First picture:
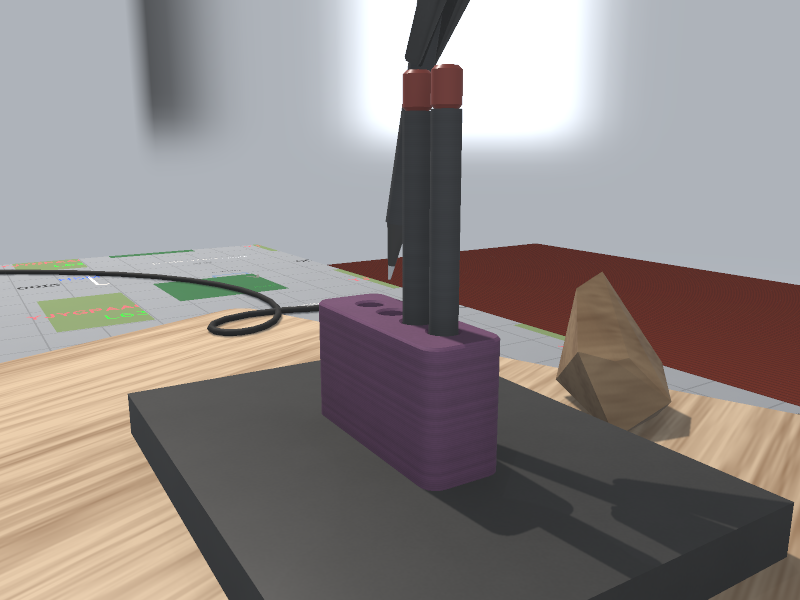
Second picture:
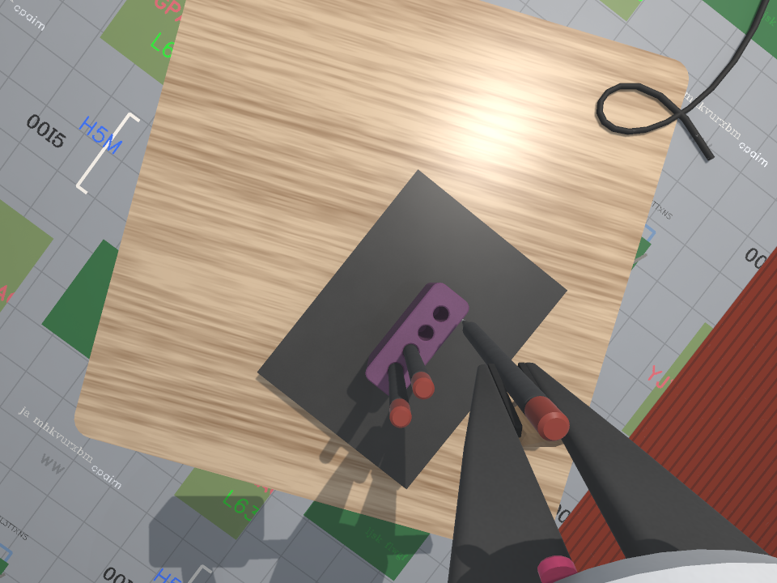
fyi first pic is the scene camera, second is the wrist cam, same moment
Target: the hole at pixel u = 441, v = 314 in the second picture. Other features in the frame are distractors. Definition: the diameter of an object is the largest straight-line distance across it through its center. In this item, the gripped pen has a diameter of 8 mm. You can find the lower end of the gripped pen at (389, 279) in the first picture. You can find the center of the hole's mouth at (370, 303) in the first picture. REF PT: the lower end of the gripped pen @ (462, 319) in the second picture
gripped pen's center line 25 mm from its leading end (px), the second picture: (474, 333)
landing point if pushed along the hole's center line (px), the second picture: (460, 318)
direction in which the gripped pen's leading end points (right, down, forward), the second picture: [-0.02, -0.18, 0.98]
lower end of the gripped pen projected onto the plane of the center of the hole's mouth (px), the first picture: (389, 297)
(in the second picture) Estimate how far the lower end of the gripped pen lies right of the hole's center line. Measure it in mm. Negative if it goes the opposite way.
10.5
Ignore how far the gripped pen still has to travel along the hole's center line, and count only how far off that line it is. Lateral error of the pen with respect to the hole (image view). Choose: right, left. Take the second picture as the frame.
Right
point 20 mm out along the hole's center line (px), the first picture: (370, 240)
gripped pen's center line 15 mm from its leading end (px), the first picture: (396, 234)
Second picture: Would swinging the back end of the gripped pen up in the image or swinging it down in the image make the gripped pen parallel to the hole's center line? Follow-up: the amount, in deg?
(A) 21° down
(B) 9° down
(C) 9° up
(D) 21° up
C
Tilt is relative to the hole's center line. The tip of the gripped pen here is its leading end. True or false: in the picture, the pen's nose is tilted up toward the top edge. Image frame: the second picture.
True
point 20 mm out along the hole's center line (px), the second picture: (447, 318)
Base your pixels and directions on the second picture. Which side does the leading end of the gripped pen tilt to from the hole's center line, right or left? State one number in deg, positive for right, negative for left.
-1
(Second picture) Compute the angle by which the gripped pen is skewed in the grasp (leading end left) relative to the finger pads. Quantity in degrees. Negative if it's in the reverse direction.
1
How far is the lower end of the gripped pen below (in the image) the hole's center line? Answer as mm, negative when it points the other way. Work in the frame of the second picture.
2.4
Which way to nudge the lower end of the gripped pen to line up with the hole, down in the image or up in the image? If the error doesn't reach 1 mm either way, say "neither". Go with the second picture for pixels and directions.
up
